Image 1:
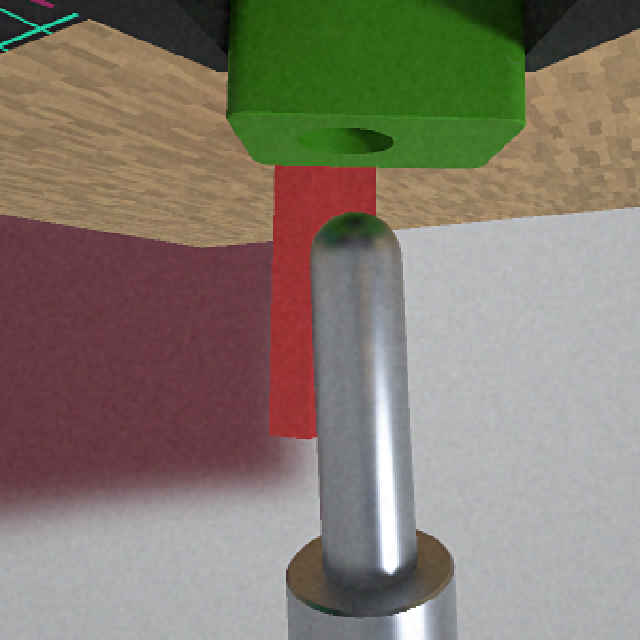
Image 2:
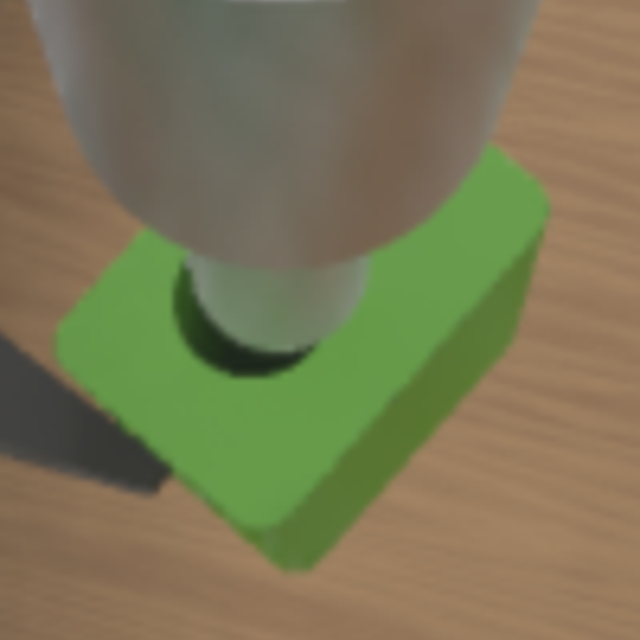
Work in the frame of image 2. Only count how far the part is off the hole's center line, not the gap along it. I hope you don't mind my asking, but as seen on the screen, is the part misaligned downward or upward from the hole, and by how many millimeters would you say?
Downward, 1.2 mm

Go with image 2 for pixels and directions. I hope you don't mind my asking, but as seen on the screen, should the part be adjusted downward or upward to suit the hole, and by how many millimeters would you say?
Upward, 1.2 mm

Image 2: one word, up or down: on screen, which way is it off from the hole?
down

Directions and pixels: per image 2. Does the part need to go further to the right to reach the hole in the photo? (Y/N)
N

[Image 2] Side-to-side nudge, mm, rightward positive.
-3.4 mm

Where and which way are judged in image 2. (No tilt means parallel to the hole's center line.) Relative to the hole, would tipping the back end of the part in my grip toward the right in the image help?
No

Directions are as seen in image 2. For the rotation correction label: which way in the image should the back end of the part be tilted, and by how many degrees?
Left, 4°
